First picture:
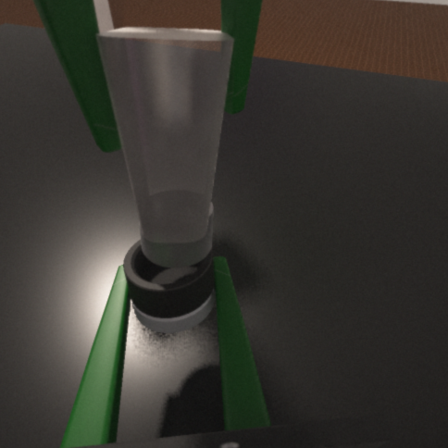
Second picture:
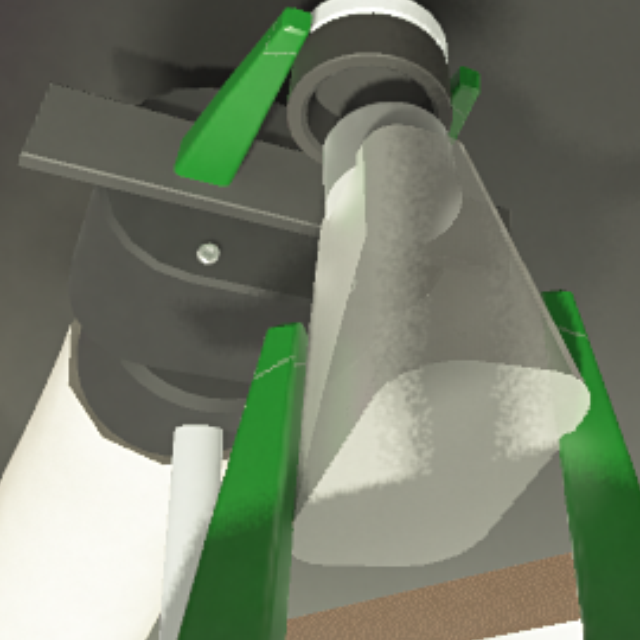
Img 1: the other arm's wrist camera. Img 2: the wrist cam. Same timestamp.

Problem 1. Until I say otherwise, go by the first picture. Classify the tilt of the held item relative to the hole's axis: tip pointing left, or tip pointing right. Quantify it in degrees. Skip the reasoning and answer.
4.9° left

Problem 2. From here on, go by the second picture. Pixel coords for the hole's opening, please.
(370, 119)

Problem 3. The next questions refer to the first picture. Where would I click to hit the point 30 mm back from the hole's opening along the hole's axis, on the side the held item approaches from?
(157, 186)

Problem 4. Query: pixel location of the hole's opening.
(168, 255)

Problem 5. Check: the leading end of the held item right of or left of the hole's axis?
Right

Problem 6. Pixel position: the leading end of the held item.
(177, 245)

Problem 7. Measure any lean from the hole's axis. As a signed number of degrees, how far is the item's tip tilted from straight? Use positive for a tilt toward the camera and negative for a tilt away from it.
+3.5°

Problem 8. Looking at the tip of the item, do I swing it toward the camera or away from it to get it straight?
Away

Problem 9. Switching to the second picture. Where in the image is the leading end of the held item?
(386, 149)

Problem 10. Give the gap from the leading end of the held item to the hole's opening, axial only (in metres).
0.006

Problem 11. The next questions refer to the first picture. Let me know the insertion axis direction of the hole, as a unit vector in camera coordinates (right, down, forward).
[0.03, 0.85, 0.52]

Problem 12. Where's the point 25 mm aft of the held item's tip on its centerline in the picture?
(175, 183)

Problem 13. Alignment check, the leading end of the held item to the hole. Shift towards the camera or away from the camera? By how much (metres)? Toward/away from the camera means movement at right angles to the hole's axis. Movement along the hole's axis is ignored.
0.002 m away

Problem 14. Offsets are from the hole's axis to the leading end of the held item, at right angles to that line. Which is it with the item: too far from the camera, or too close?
Too close to the camera, 2 mm.

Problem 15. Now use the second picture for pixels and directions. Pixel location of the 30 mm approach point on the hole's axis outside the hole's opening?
(368, 231)

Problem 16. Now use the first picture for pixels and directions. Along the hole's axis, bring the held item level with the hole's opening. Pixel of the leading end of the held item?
(179, 257)

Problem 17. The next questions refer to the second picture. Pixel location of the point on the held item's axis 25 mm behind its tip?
(400, 240)

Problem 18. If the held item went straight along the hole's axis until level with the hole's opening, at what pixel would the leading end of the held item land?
(386, 130)
